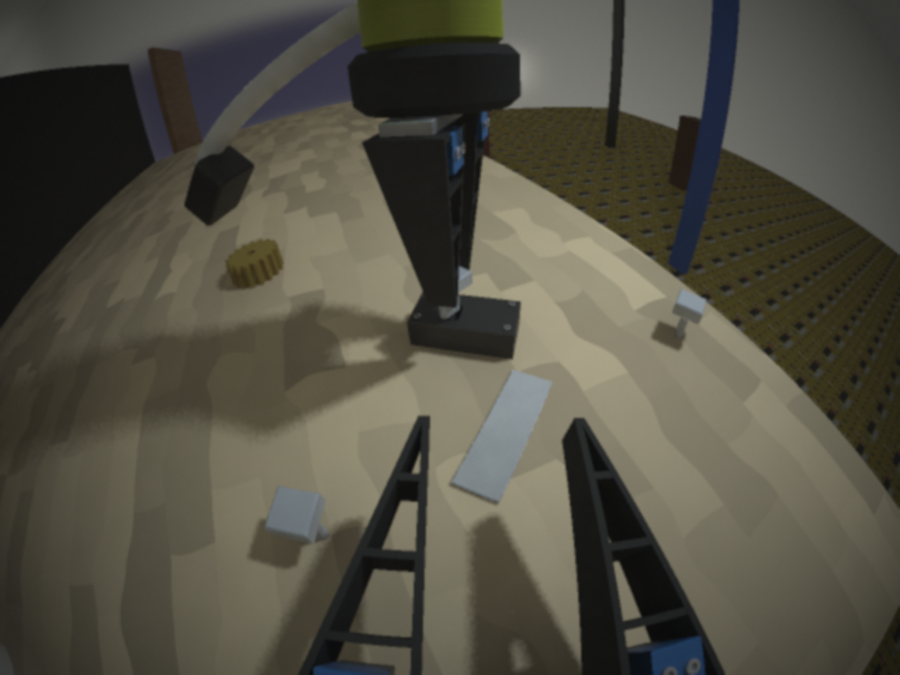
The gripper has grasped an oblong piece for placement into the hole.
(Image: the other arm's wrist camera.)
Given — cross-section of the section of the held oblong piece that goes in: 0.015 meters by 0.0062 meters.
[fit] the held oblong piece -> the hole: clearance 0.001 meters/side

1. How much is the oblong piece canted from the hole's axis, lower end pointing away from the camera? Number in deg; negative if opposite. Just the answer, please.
1
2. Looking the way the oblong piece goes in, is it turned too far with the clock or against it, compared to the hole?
With it
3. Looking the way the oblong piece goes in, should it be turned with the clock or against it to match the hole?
Against it
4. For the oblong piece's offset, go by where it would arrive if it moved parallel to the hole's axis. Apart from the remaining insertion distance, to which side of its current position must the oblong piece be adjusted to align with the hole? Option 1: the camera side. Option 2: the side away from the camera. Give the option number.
2
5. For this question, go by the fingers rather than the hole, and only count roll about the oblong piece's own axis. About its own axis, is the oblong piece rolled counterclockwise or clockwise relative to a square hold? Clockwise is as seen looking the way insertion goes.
Clockwise
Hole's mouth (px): (454, 312)
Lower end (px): (449, 311)
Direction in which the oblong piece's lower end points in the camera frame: [0.06, 0.72, 0.70]
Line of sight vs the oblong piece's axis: 50°
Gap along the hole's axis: 3 mm
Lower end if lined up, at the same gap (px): (454, 309)
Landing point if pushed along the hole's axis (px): (450, 315)
